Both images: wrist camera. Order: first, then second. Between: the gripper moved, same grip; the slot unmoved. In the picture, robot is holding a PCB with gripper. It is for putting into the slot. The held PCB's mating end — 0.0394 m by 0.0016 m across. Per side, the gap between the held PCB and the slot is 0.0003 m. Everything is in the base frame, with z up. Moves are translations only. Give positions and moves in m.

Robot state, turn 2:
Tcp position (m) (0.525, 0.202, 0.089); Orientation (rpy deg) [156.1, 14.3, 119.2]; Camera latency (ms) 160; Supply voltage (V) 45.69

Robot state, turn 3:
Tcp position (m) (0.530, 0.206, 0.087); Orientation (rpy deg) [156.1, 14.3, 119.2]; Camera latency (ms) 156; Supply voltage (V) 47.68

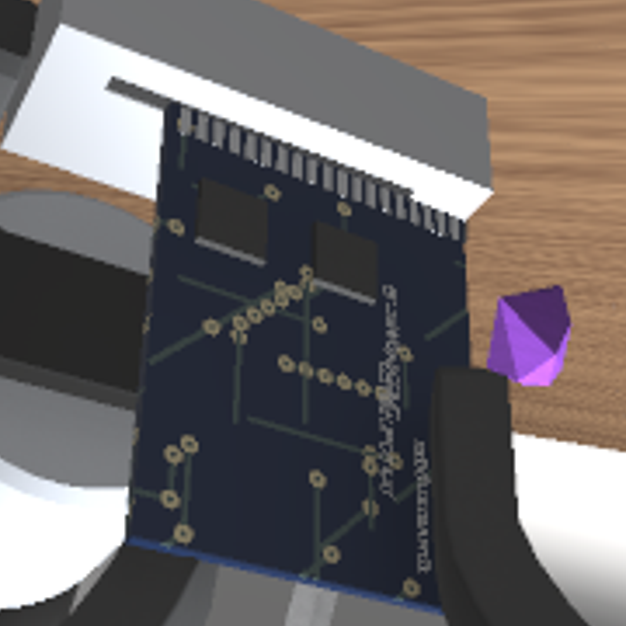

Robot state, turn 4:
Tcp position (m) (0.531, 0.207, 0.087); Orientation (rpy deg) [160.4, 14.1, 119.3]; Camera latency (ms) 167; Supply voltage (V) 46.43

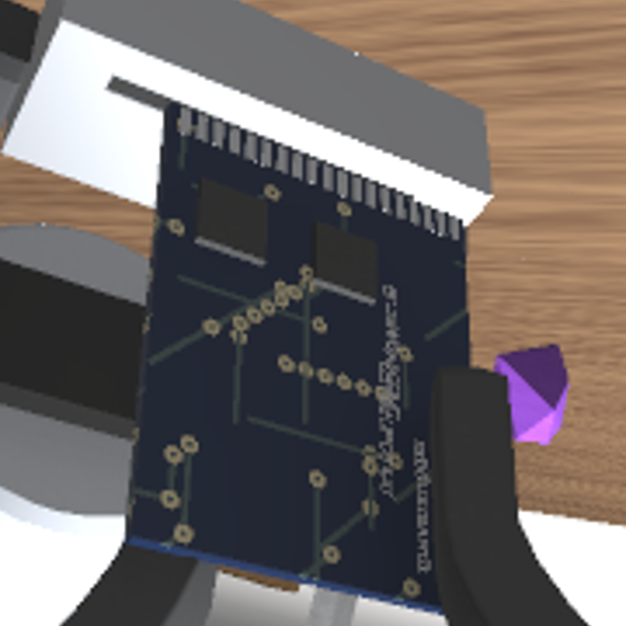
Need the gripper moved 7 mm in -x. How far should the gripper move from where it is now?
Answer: (-0.007, 0.000, 0.000)
